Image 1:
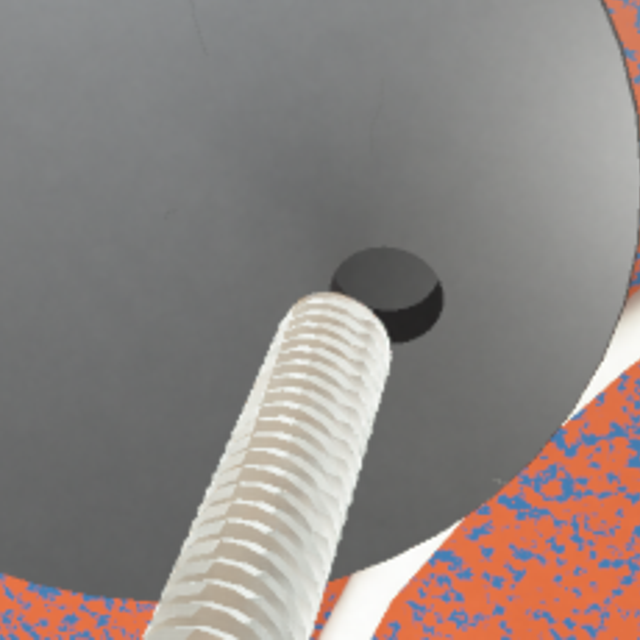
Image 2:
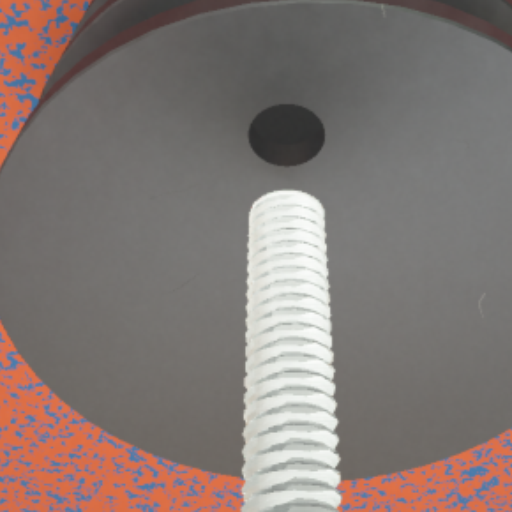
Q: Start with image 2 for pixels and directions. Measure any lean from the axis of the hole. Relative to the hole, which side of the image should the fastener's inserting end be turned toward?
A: Right
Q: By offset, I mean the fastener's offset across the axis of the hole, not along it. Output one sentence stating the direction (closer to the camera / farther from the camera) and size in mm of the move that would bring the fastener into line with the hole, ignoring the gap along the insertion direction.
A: Move it 5.0 mm closer to the camera.
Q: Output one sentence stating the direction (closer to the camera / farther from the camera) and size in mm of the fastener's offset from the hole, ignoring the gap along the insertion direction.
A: The fastener is 5.0 mm farther from the camera.
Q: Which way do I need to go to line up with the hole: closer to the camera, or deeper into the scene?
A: Closer to the camera.
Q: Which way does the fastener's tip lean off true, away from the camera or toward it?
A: Toward
